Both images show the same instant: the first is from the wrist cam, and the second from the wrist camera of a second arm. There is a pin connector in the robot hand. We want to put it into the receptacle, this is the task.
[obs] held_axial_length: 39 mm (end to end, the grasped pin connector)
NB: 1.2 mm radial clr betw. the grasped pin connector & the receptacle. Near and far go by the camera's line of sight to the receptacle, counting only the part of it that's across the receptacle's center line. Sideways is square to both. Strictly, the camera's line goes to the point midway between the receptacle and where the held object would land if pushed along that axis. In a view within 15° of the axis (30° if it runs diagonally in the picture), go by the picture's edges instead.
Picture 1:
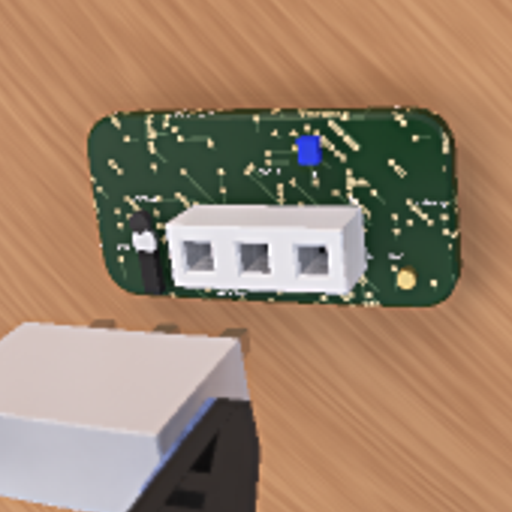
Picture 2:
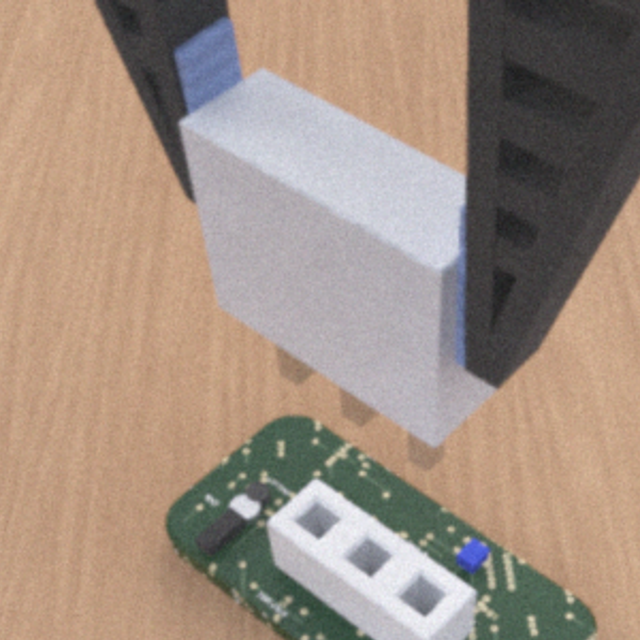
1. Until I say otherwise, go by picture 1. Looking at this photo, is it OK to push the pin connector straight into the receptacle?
Yes. It's lined up and straight, so guide it straight in.

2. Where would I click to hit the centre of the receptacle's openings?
(253, 259)

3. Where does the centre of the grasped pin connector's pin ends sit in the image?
(171, 334)

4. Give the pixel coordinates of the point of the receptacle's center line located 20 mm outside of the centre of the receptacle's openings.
(211, 300)

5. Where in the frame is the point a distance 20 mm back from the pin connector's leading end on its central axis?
(111, 393)

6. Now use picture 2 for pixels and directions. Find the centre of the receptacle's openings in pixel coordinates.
(369, 555)

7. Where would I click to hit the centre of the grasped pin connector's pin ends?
(360, 414)

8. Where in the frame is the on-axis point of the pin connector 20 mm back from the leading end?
(353, 302)

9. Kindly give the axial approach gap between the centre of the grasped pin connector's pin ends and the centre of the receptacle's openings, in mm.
35

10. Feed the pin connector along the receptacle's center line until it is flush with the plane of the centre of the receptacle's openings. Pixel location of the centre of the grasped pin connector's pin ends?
(368, 552)

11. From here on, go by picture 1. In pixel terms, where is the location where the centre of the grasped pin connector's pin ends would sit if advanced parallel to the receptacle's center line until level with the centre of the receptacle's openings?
(250, 257)
